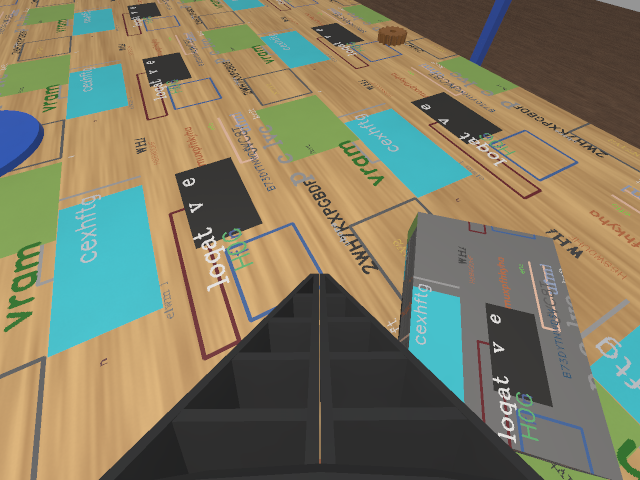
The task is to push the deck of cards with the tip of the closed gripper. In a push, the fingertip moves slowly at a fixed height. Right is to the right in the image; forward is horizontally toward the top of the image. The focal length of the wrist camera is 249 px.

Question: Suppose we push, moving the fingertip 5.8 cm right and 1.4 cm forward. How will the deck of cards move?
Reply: It slides, and turns clockwise by about 15° (seen from above).
